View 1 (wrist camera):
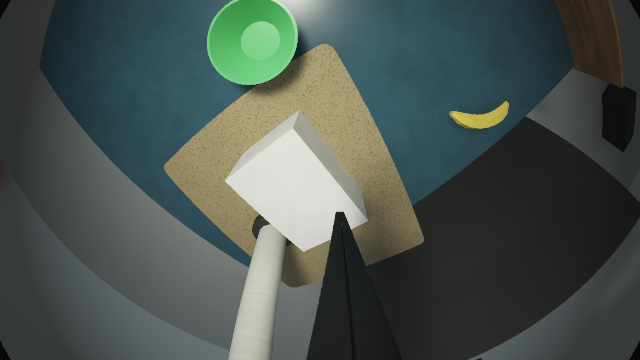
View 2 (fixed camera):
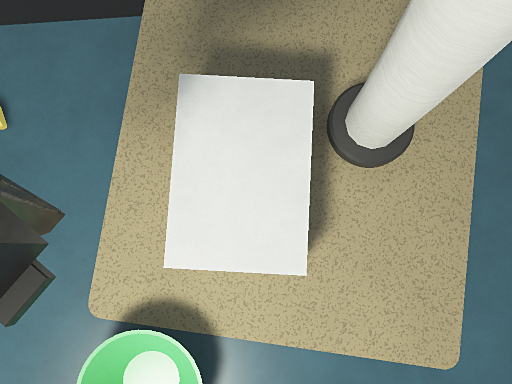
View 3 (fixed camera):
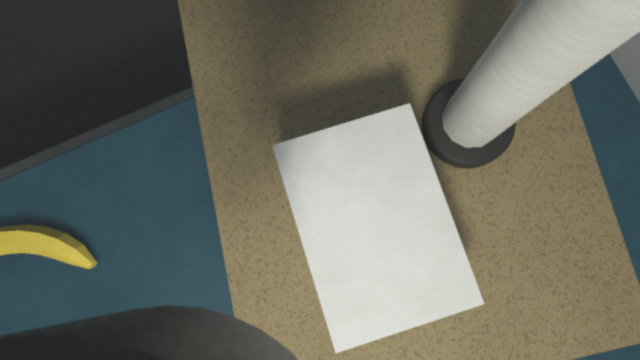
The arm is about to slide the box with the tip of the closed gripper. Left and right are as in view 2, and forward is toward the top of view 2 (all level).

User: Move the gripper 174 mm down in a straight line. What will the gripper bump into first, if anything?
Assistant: Nothing
